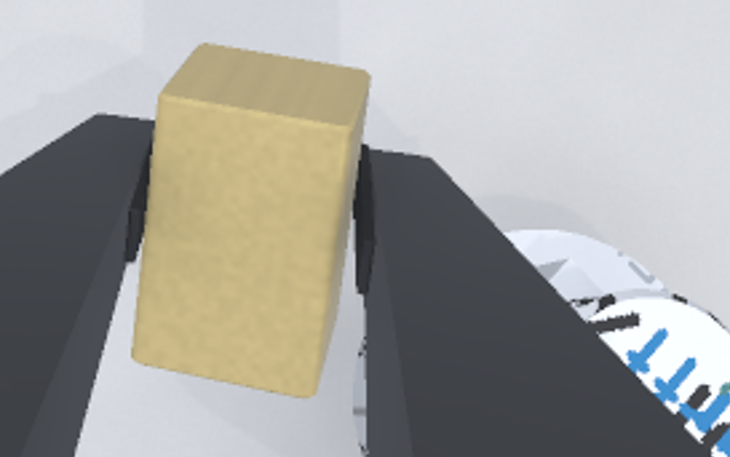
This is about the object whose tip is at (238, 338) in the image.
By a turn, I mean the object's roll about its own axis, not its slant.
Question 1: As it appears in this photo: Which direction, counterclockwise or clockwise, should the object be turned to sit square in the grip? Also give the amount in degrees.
counterclockwise, 8°
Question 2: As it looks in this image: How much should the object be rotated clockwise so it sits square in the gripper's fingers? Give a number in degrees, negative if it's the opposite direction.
-8
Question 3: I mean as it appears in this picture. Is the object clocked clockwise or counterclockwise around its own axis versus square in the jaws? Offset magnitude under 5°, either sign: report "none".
clockwise
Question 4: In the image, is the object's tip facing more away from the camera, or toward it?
away
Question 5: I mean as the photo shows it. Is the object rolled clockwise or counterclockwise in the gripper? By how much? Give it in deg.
clockwise, 8°
